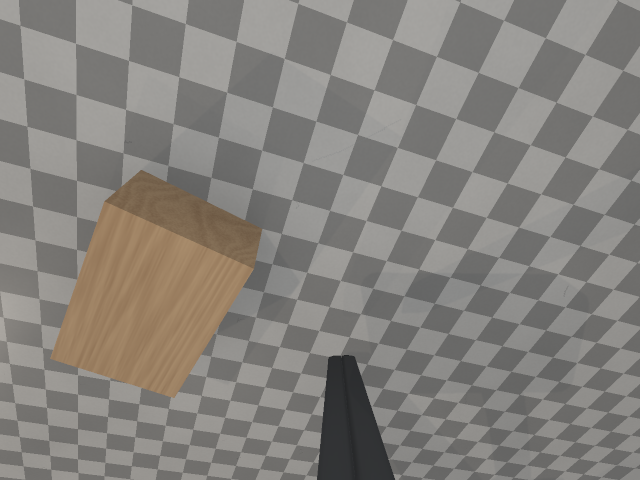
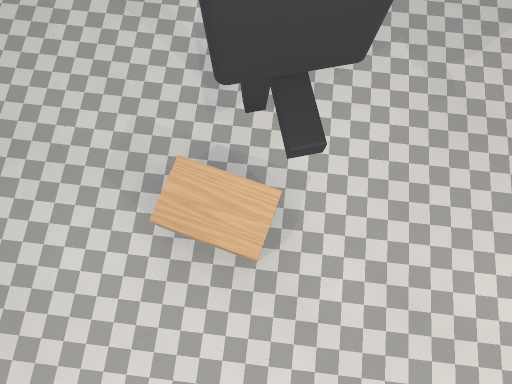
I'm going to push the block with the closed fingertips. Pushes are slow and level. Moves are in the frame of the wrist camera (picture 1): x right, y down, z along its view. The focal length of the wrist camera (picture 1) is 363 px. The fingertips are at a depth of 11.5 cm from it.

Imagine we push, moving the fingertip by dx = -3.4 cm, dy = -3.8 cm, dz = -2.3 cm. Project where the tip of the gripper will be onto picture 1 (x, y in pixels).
[211, 246]

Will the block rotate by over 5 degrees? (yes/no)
yes
